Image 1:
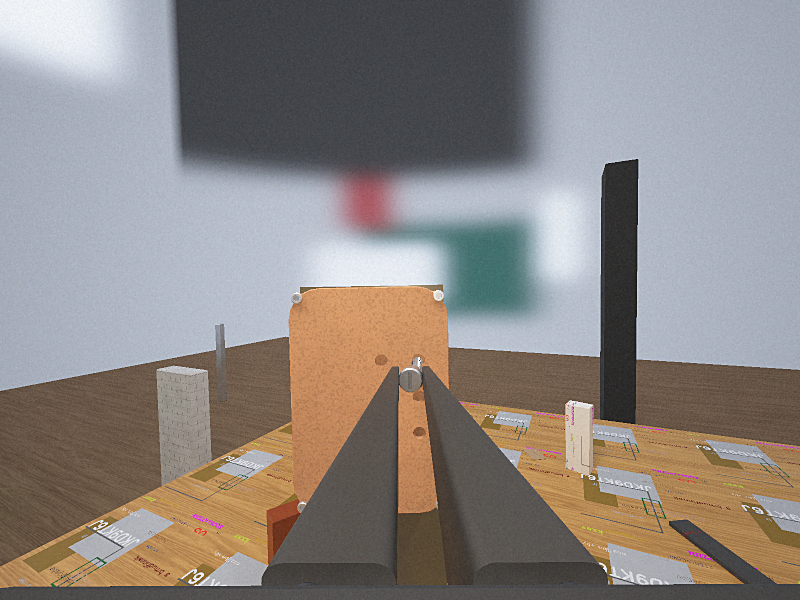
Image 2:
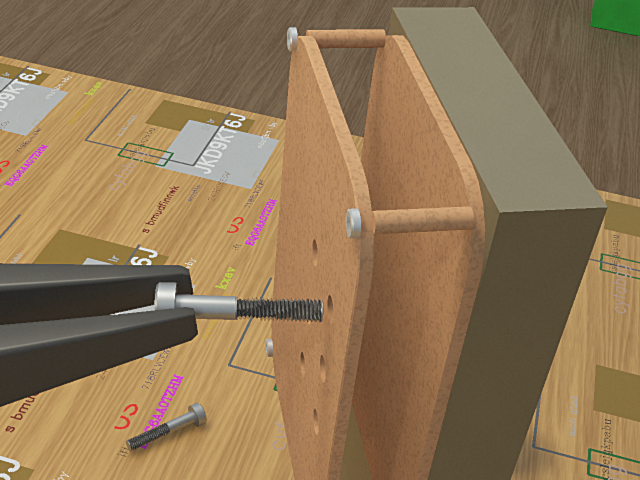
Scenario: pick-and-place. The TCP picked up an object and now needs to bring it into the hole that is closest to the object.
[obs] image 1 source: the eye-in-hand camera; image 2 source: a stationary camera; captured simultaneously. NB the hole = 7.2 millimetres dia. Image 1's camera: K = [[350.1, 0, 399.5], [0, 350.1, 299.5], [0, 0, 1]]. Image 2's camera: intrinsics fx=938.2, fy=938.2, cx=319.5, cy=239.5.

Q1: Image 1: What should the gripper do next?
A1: Swing the object's back end 8° to the right, pivoting on its tip. Shift the object 0.6 mm toward the top of the picture. Then slide it straight in.
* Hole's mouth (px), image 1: (418, 359)
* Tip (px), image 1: (417, 361)
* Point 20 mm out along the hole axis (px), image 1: (420, 368)
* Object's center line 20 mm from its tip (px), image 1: (414, 370)
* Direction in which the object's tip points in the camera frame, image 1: [0.14, -0.04, 0.99]
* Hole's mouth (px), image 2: (330, 309)
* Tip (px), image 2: (322, 310)
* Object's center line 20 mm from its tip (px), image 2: (240, 308)
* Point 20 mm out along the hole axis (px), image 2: (249, 314)
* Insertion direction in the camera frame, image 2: [0.98, -0.05, 0.19]
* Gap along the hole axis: 1.9 mm
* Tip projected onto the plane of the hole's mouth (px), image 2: (329, 310)
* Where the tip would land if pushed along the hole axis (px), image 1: (417, 361)
